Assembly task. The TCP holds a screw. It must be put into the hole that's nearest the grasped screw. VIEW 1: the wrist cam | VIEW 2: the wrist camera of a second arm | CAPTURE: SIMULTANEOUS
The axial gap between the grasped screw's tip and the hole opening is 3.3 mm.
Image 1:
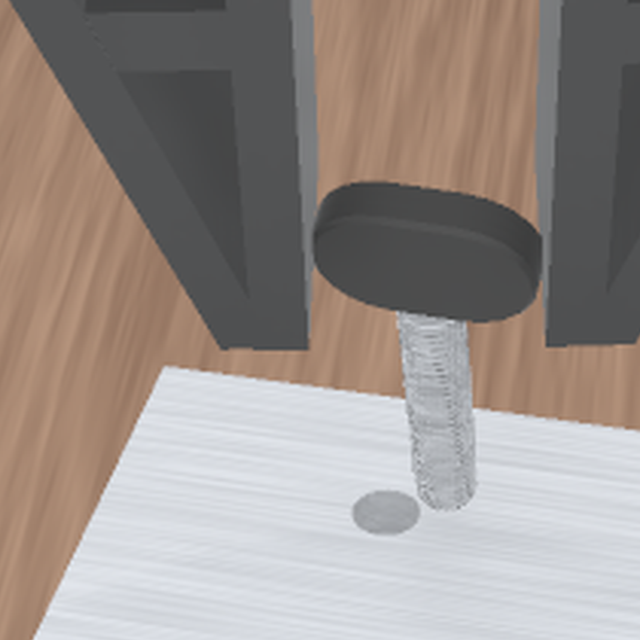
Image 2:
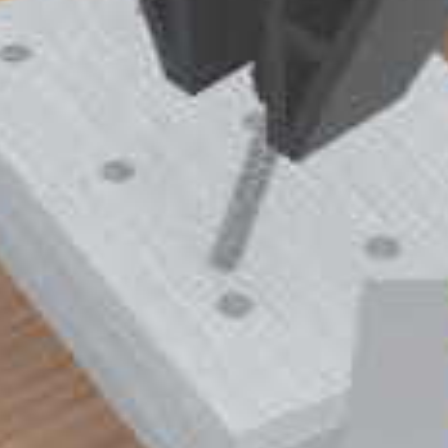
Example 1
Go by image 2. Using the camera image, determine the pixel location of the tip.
[220, 265]
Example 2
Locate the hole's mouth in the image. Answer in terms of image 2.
[235, 305]
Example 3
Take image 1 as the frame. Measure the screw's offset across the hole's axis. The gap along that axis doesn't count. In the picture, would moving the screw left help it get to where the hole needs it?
Yes
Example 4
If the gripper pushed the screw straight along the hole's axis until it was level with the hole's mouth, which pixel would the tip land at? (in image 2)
[220, 285]
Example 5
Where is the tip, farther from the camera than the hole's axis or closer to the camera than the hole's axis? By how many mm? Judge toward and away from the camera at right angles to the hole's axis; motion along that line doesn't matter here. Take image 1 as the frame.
Closer, 1 mm
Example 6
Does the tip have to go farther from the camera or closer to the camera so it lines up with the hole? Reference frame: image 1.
Farther
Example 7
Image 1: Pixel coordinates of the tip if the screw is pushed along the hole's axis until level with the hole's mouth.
[446, 524]
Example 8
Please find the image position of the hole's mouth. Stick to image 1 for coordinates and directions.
[386, 512]
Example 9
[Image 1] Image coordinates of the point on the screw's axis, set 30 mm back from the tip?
[422, 212]
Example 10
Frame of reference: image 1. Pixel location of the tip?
[446, 485]
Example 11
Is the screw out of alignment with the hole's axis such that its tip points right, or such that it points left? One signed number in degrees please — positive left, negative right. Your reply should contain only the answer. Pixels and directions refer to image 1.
-3
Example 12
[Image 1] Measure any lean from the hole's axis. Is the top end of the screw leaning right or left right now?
Left
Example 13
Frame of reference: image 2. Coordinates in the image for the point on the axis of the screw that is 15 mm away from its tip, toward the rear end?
[260, 161]
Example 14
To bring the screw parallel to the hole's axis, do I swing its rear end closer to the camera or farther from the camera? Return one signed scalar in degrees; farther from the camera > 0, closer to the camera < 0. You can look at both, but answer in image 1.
22
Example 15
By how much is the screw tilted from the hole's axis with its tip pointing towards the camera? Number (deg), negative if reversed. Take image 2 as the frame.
14
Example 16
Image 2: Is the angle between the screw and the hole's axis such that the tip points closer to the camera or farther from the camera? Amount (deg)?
Closer, 14°
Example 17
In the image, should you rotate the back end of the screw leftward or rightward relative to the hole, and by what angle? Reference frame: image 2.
Leftward, 17°
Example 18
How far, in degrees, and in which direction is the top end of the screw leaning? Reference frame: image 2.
17° to the right
